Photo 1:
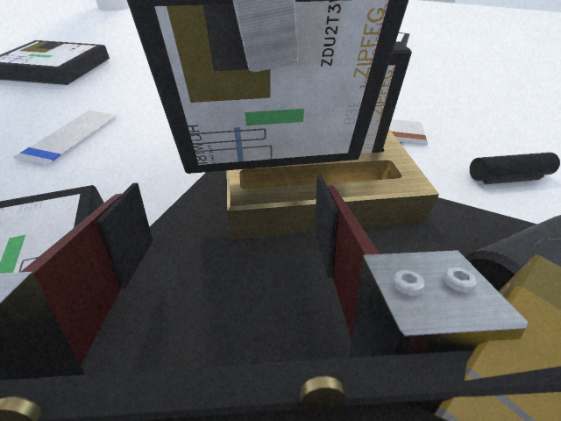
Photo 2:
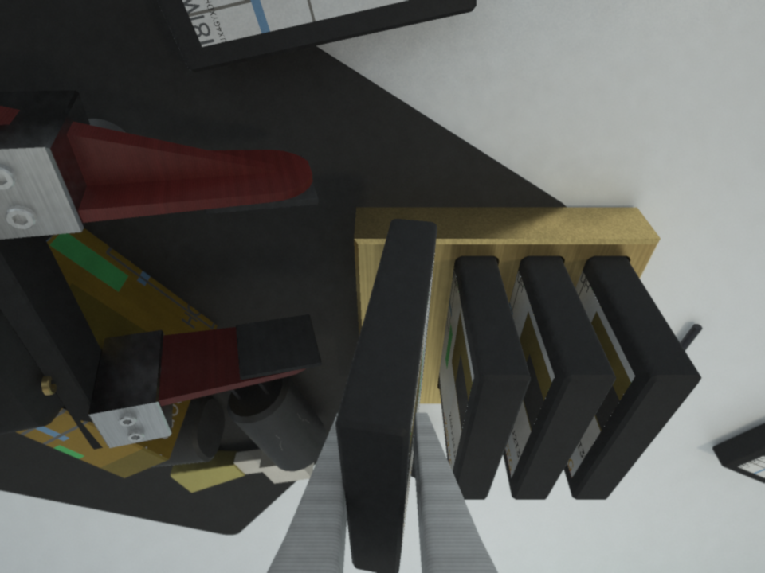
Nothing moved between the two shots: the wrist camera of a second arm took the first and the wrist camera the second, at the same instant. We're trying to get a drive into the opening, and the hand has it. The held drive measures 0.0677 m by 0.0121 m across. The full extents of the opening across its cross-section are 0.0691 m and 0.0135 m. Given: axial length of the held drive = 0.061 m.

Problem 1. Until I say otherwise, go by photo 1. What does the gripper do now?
Swing the drive's rear end 9 deg further from the camera, pivoting on its leading end. Shift the drive 20.1 mm to the right and 5.2 mm further from the camera. Then push it straight in.
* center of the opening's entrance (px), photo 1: (320, 173)
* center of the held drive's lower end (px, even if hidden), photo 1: (273, 157)
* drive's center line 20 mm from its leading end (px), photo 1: (273, 114)
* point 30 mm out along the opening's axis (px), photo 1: (330, 107)
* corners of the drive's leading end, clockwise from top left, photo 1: (188, 154), (350, 142), (357, 159), (187, 173)
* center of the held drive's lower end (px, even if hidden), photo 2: (409, 313)
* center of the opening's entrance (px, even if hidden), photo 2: (407, 332)
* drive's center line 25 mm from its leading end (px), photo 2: (397, 379)
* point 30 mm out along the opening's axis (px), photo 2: (411, 407)
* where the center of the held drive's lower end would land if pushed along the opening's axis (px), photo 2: (407, 289)
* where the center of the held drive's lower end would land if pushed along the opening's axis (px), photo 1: (273, 178)
